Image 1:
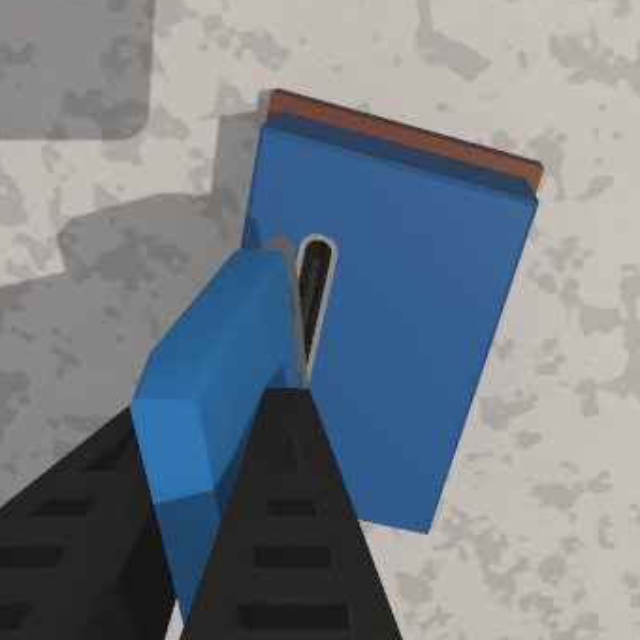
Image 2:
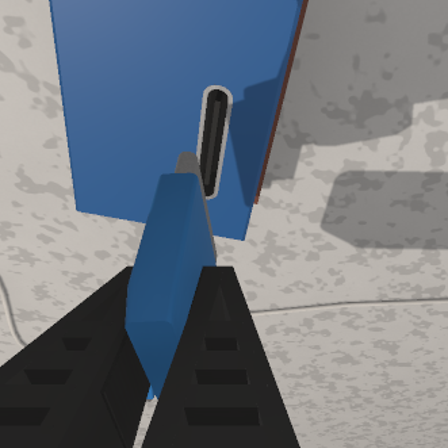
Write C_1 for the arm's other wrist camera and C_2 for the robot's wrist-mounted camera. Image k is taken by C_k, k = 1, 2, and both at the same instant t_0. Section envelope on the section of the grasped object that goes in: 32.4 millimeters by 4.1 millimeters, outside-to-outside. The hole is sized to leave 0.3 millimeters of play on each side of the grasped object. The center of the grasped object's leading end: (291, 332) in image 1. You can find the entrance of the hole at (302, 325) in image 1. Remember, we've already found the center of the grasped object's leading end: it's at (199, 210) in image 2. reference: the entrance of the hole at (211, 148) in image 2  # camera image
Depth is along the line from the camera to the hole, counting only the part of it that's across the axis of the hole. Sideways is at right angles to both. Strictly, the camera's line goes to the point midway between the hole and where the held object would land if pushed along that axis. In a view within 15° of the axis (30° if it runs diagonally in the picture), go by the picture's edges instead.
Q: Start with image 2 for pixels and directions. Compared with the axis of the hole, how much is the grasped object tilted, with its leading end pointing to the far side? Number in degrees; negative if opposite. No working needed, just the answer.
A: 5
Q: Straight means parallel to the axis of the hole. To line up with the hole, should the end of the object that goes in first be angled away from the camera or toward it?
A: toward
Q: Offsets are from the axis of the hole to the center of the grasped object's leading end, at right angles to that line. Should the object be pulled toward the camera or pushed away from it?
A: pulled
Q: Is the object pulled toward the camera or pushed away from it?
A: pushed
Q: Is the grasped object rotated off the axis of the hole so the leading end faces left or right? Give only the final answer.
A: left
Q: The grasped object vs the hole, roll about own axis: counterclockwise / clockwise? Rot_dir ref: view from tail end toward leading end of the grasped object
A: counterclockwise
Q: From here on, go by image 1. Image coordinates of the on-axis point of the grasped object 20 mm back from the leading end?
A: (255, 402)
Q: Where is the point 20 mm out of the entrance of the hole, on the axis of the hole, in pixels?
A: (281, 375)
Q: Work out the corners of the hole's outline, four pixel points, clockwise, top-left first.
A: (307, 238), (333, 245), (298, 404), (274, 398)
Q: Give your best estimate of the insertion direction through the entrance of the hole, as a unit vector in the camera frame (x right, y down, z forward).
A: [0.00, -0.42, 0.91]
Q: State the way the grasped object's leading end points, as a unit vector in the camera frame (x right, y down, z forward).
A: [0.07, -0.48, 0.87]
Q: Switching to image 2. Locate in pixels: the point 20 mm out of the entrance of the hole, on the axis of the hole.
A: (197, 204)
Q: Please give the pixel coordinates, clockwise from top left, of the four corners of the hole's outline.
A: (208, 88), (229, 93), (213, 197), (195, 193)
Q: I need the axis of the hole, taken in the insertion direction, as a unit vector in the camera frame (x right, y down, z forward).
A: [0.00, -0.74, 0.68]
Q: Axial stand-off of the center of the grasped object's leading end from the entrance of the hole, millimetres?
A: 16.1 mm
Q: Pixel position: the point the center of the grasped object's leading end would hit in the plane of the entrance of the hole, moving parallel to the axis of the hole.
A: (209, 166)
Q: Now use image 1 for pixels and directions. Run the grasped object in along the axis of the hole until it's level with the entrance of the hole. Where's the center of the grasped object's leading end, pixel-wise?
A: (307, 296)
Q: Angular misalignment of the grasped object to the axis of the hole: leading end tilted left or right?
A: right
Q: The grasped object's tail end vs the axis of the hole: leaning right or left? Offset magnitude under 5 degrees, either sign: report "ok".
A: ok
